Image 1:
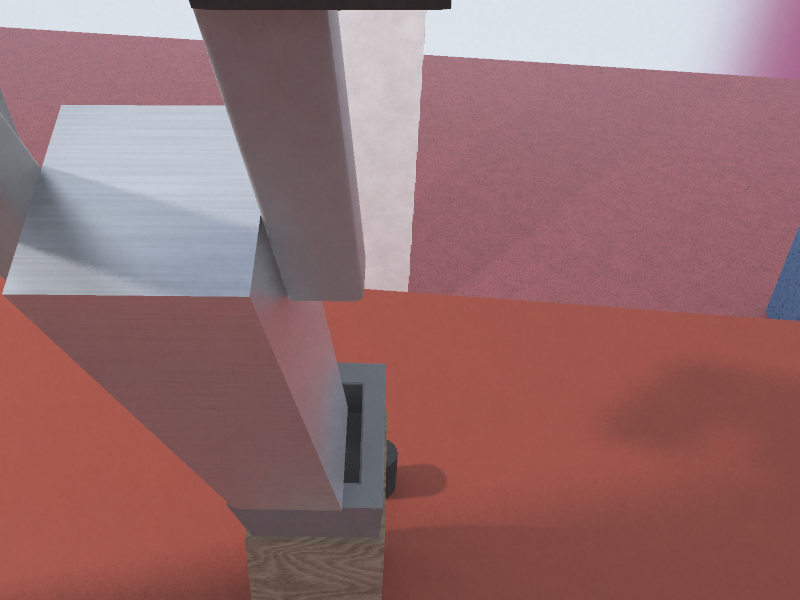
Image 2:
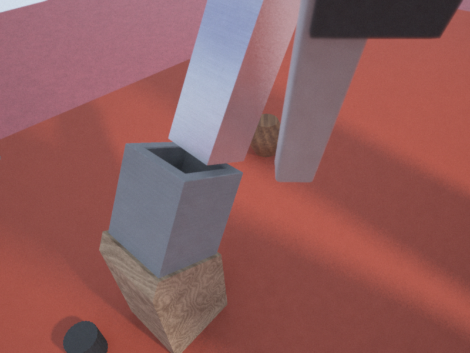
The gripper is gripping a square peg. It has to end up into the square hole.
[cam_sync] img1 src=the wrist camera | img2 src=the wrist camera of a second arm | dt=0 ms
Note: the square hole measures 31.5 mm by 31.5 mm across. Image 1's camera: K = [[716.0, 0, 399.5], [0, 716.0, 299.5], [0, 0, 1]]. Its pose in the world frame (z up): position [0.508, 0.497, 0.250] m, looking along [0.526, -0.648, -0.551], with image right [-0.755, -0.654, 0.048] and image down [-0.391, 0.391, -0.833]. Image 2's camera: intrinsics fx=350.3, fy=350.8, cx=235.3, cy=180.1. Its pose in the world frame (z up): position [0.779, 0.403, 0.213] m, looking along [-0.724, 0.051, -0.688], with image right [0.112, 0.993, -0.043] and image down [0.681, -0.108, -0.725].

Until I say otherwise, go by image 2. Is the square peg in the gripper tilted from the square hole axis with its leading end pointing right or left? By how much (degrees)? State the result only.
left, 3°

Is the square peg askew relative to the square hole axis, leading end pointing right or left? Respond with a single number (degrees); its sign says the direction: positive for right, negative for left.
-3

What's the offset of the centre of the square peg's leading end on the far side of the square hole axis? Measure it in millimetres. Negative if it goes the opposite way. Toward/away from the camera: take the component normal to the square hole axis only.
5

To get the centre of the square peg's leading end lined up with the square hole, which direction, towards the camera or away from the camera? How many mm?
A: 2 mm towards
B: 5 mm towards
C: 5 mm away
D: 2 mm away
B

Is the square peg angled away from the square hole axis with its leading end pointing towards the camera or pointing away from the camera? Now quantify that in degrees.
away, 3°

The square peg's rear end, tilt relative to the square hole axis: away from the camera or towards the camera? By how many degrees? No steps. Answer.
towards, 3°

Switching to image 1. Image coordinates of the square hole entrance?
(310, 430)

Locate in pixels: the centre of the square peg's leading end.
(292, 456)

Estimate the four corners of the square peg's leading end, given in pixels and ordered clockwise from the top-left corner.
(247, 405), (347, 407), (342, 510), (234, 508)

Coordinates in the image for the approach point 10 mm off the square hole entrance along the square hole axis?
(308, 420)

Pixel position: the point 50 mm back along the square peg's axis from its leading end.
(261, 399)

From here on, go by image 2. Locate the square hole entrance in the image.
(186, 158)

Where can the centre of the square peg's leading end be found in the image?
(206, 150)

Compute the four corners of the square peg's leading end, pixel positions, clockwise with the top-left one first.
(168, 138), (206, 137), (243, 161), (206, 165)

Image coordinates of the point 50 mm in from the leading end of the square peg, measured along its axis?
(236, 60)

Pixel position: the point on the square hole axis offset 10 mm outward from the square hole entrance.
(191, 140)

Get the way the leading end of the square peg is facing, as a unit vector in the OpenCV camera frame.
[-0.33, 0.86, 0.38]

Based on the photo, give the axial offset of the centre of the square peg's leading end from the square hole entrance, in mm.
6 mm

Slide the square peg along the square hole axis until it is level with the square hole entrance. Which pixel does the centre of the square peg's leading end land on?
(203, 160)

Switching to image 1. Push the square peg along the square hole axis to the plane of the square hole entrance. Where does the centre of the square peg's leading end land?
(294, 461)

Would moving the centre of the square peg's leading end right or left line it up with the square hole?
right

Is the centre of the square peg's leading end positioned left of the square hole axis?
yes

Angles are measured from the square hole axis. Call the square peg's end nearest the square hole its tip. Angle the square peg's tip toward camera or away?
away
